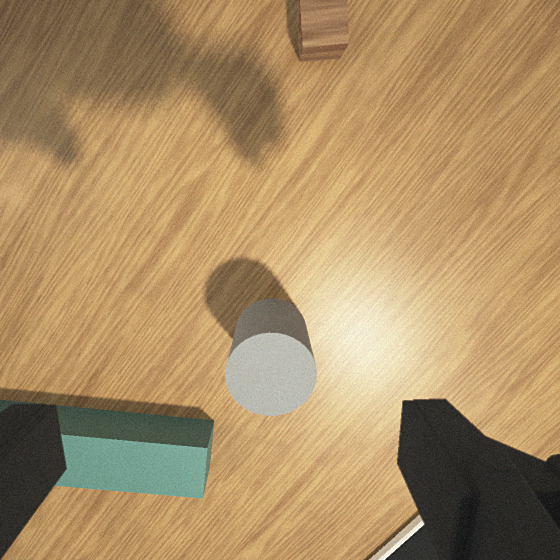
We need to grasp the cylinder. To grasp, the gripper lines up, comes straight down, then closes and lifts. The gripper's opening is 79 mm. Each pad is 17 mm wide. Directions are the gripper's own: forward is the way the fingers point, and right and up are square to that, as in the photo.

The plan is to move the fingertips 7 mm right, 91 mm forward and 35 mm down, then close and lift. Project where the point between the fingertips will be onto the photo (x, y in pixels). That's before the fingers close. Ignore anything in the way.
[267, 377]

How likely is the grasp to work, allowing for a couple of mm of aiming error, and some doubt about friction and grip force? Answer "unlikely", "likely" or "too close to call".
too close to call

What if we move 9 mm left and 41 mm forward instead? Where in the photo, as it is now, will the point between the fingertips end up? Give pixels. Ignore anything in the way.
[218, 357]

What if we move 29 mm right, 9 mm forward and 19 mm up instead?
[351, 342]
